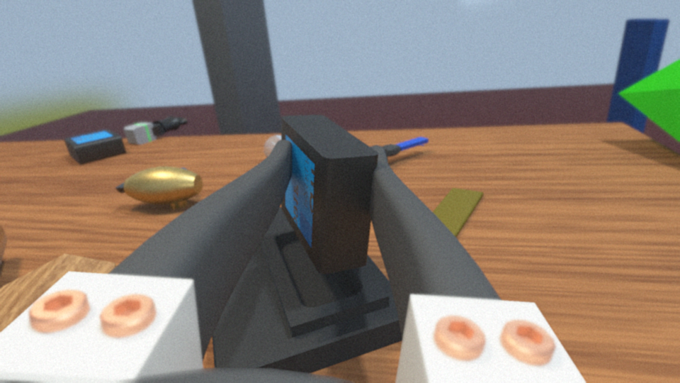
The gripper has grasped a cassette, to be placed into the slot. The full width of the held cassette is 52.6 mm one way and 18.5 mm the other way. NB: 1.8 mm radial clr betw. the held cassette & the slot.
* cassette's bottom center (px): (319, 232)
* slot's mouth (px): (312, 258)
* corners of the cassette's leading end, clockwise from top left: (279, 206), (318, 202), (369, 265), (319, 275)
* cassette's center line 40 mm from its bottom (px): (323, 135)
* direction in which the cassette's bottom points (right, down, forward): [-0.06, 0.91, 0.41]
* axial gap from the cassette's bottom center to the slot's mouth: 11.4 mm
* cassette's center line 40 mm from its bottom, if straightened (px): (307, 134)
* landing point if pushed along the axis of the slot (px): (322, 256)
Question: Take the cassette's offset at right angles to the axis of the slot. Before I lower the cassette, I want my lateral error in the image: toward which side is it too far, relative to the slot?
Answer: The right.
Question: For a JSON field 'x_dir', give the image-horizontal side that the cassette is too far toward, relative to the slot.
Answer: right
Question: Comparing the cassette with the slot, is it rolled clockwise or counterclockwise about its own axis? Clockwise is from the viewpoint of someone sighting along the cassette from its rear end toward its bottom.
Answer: counterclockwise
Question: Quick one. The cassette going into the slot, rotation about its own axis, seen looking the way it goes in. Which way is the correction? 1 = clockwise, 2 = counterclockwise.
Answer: 1
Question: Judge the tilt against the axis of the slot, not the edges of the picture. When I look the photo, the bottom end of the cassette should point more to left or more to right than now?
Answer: right
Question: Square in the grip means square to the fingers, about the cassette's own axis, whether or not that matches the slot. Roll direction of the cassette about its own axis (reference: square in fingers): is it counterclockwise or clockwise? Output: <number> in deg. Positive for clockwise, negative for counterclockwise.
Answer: -24
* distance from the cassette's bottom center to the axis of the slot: 3.9 mm
